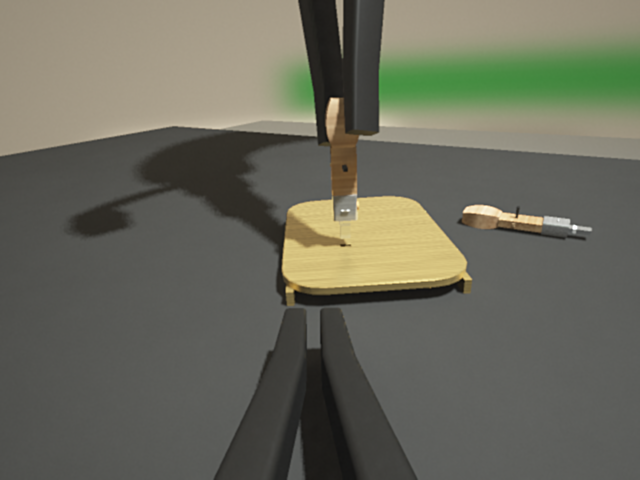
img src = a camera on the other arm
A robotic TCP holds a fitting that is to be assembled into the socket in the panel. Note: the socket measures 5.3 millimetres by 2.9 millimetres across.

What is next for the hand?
It's lined up and straight, so slide it straight in.

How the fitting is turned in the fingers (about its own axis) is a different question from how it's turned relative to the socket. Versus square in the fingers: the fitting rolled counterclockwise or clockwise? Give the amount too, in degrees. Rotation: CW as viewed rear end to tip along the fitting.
Unclear from this view: probably between 41.0° clockwise and 5.0° counterclockwise. A closer look or another angle would help.

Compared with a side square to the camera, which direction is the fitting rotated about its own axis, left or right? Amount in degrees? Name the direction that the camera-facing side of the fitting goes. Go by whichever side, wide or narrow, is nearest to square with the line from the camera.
Can't tell exactly from this view: probably between 2.0° left and 44.0° right. I'd look again from closer, or from another side.

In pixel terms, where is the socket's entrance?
[345, 245]

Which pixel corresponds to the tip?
[345, 237]

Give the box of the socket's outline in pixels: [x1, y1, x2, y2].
[339, 243, 351, 246]

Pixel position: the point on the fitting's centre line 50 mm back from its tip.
[342, 131]

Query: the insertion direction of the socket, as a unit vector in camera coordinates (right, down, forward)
[0.05, 0.91, 0.41]

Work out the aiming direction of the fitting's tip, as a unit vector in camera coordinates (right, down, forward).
[0.05, 0.91, 0.41]

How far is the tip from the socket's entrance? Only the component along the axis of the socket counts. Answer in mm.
4.1 mm

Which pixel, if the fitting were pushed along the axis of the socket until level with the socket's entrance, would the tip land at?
[345, 245]

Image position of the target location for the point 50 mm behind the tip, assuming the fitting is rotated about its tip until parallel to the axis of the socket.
[342, 131]

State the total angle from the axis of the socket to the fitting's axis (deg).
0.2°
